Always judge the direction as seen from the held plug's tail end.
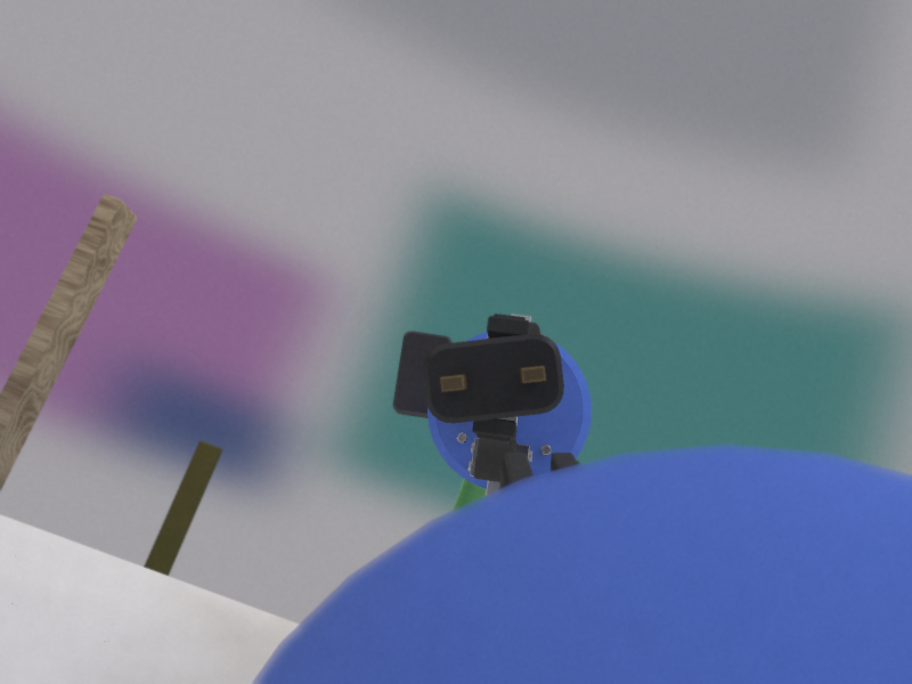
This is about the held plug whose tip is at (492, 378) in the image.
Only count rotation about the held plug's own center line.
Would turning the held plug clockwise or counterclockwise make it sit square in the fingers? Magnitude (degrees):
14° counterclockwise
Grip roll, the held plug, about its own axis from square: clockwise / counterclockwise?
Clockwise
